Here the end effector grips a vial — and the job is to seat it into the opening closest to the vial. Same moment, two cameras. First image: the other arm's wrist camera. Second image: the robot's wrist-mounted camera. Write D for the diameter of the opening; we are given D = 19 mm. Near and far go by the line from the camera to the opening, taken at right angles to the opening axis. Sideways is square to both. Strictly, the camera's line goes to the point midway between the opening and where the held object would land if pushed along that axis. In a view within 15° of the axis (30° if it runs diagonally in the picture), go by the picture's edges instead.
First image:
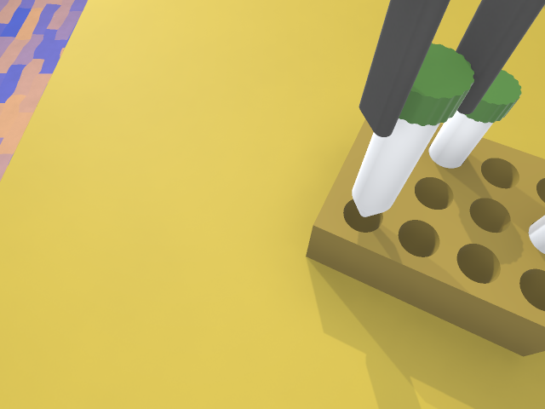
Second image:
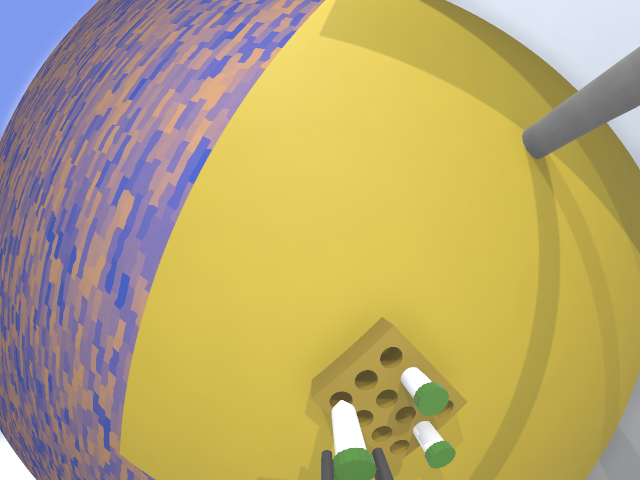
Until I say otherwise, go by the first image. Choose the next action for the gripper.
It's lined up and straight, so slide it straight in.
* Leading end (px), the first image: (364, 212)
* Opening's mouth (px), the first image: (363, 214)
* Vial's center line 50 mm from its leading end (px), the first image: (395, 147)
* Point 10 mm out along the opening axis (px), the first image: (367, 204)
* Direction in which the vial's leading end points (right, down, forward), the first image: [-0.01, 0.50, 0.87]
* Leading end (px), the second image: (341, 402)
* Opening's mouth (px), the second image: (341, 401)
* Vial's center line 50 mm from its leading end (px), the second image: (348, 437)
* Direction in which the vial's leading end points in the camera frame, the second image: [0.00, 0.12, 0.99]
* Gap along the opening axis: 1.9 mm
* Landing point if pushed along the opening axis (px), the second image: (341, 401)
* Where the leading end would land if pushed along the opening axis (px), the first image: (363, 214)
